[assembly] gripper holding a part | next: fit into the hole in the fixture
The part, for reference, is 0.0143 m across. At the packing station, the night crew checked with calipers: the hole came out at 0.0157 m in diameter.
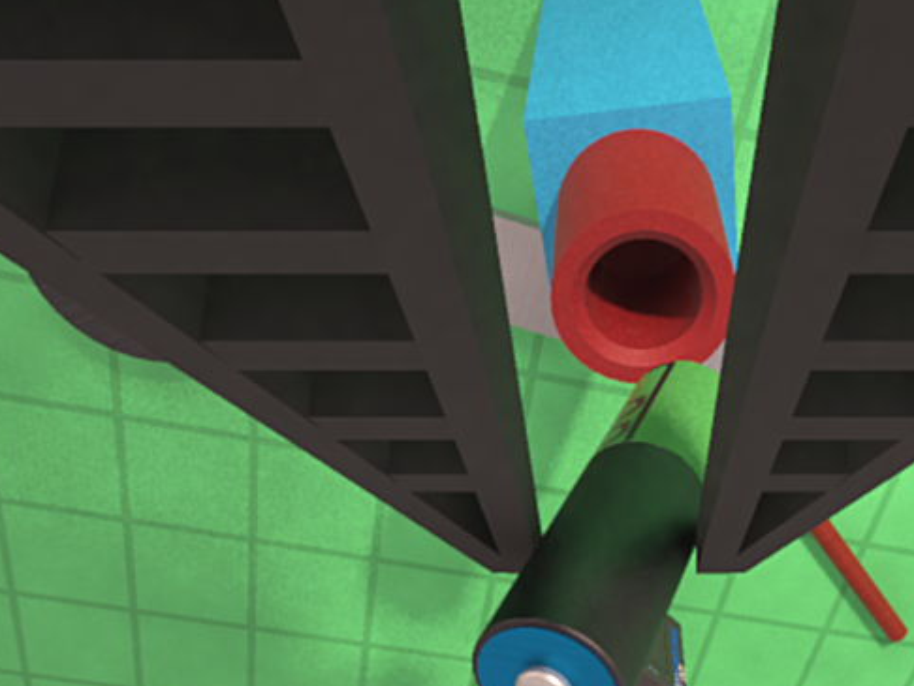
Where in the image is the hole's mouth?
[643, 301]

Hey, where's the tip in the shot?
[688, 413]

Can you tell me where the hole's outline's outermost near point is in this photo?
[637, 244]

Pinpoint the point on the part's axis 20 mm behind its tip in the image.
[642, 501]

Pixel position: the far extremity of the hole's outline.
[650, 355]

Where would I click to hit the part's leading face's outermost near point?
[684, 359]

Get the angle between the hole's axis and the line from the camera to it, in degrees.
25 degrees

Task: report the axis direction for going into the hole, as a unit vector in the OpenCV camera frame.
[-0.02, -0.64, 0.77]

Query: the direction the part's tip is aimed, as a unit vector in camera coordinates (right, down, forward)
[0.29, -0.59, 0.76]

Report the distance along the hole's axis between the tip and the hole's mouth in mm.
18.6 mm

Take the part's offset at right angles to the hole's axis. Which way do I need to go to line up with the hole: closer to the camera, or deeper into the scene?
Closer to the camera.

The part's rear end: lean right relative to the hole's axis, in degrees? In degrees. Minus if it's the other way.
-18

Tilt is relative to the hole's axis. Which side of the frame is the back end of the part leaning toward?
Left

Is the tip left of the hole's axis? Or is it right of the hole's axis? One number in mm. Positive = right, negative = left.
+4.1

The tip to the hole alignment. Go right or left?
left

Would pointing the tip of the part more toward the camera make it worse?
No

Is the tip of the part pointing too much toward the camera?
No
